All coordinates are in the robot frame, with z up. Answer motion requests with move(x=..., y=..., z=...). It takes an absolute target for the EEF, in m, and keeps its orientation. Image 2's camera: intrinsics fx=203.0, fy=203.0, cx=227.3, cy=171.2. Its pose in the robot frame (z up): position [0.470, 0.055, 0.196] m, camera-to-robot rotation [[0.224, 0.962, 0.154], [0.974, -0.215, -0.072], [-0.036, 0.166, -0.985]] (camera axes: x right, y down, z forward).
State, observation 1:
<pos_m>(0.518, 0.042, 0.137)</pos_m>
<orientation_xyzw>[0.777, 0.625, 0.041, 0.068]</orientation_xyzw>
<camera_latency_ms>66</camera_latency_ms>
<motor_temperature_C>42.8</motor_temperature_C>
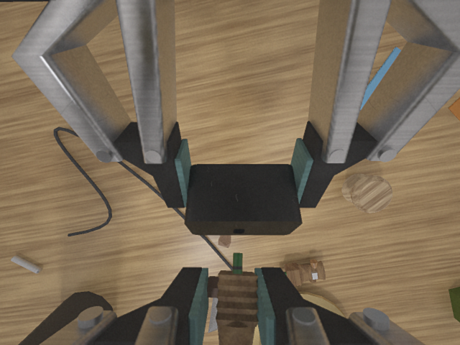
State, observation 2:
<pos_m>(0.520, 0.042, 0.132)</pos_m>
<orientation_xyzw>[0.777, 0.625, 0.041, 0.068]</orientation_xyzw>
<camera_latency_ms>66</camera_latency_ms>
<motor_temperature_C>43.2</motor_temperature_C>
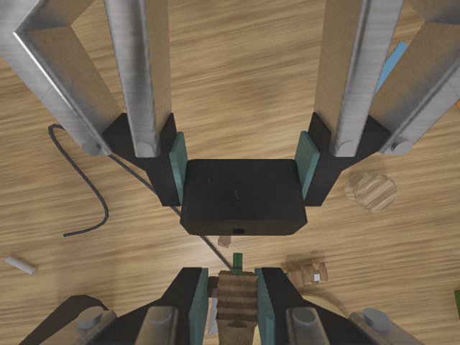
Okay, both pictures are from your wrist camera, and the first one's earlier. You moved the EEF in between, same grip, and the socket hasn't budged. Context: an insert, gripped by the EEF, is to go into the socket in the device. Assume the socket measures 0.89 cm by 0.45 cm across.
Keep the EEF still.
move(x=0.520, y=0.042, z=0.132)
